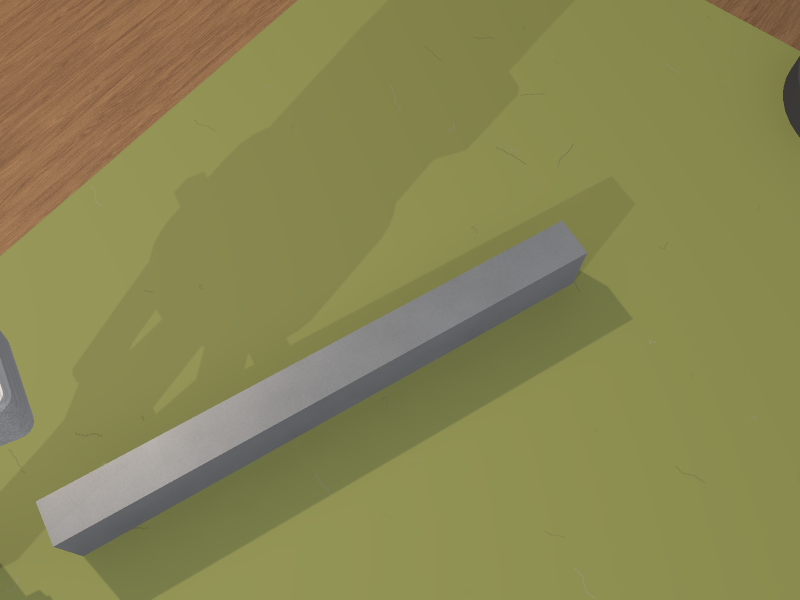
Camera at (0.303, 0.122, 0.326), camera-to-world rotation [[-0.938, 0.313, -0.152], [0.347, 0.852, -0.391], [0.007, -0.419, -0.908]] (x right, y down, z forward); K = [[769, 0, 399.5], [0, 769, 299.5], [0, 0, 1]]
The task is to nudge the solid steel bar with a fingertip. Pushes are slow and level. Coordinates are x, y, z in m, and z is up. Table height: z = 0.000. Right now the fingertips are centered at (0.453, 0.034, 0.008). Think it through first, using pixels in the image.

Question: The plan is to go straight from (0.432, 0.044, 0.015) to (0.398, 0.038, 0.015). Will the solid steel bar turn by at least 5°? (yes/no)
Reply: Center of mass: (334, 380)
Path: (7, 571) to (91, 524)
Looking along the push, its line passes 0.004 m right of the center of mass.
That leaves almost no lever to turn it.
Answer: no
